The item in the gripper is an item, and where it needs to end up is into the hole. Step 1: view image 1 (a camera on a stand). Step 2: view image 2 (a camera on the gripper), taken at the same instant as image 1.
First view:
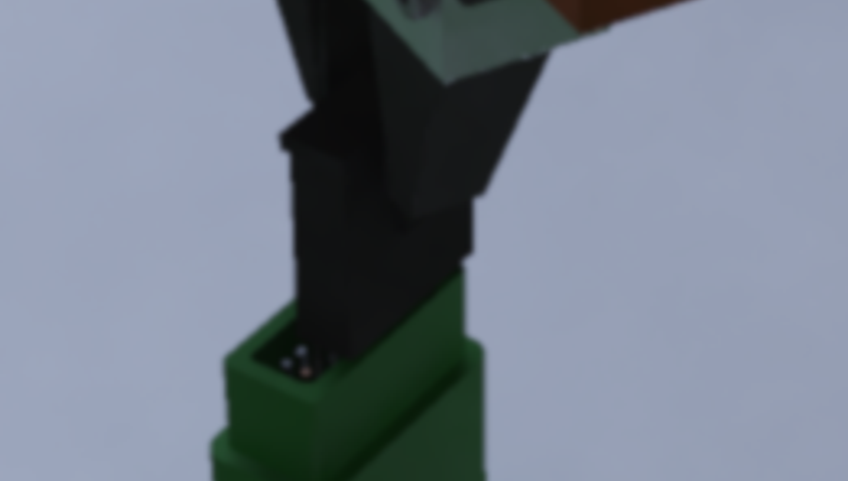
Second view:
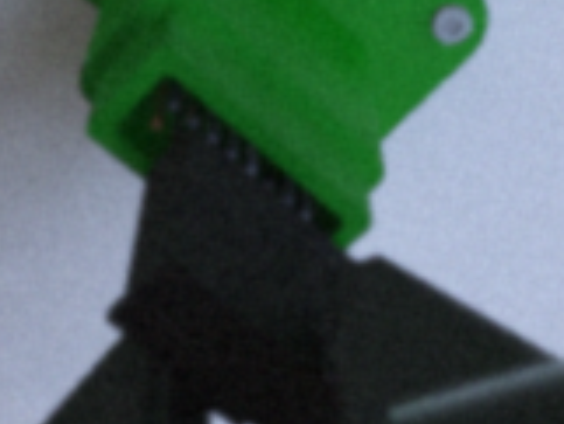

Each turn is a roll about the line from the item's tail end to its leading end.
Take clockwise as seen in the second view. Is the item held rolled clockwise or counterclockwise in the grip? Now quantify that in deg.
counterclockwise, 27.4 degrees
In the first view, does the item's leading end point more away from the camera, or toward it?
away
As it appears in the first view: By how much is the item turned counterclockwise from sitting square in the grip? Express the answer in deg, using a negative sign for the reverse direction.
27.4
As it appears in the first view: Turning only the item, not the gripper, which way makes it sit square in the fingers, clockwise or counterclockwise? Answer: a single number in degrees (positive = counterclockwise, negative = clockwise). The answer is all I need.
-27.4
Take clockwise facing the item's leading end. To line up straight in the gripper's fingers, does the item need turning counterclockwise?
yes
